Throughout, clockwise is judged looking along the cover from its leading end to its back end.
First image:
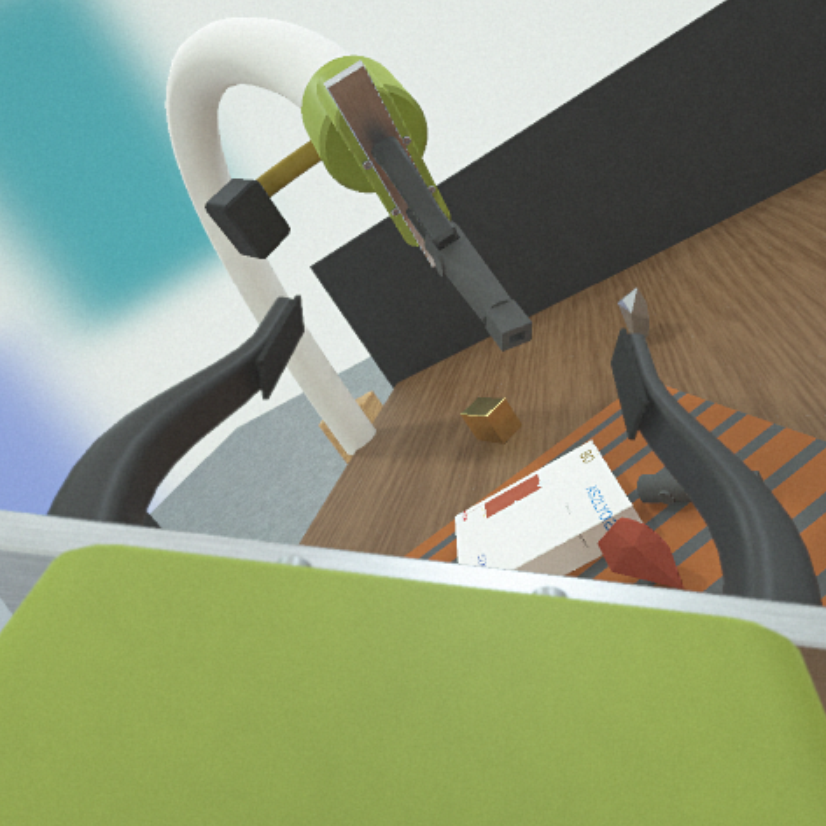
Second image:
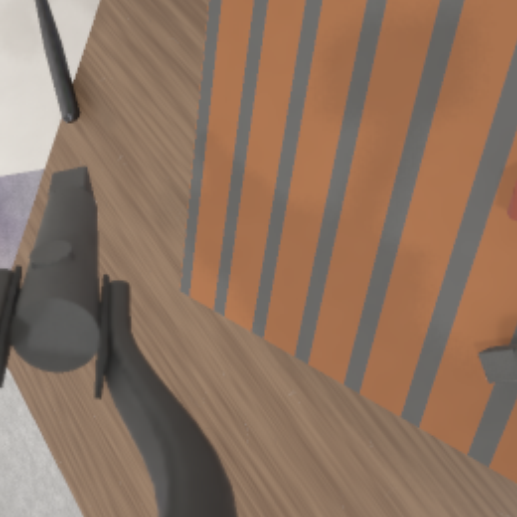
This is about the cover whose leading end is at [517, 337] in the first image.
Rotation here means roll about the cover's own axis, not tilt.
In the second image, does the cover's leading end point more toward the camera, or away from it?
away
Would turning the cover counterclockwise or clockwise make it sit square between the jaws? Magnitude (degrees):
counterclockwise, 18°
